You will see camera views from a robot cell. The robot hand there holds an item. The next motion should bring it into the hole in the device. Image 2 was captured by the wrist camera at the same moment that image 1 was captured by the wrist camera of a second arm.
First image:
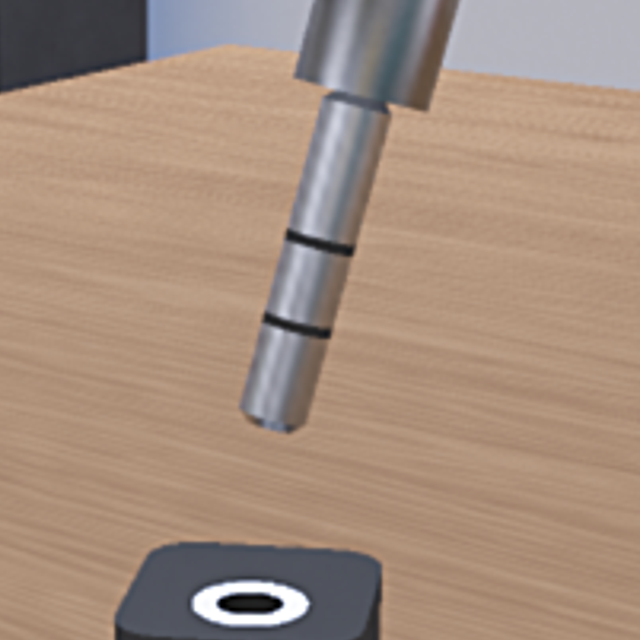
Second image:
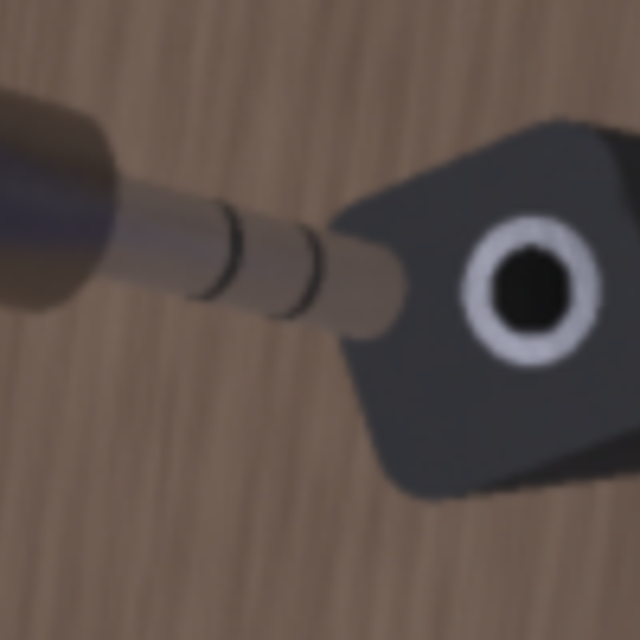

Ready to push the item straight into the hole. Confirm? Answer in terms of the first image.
No. Swing the item's back end 15° left and 9° towards the camera, pivoting on its tip. Move the item 1.6 mm left and 4.0 mm towards the camera. Then slide it straight in.
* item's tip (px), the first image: [269, 426]
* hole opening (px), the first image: [249, 604]
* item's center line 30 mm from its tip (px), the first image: [360, 95]
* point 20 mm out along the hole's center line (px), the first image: [252, 394]
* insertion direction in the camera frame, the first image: [0.02, 0.91, 0.42]
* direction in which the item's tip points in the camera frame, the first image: [-0.24, 0.93, 0.29]
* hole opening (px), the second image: [531, 290]
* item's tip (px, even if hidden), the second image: [377, 294]
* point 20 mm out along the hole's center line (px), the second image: [408, 285]
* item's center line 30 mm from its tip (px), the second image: [46, 209]
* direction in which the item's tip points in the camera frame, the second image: [0.51, 0.20, 0.84]
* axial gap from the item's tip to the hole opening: 15.8 mm
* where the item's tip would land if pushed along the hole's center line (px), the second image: [476, 298]
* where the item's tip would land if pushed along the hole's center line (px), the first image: [267, 588]
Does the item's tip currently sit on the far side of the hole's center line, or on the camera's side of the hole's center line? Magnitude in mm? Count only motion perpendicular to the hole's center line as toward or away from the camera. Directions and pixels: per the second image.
far side, 4.3 mm
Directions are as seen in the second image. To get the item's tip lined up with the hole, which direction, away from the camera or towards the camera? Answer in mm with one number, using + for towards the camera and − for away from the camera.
+4.3
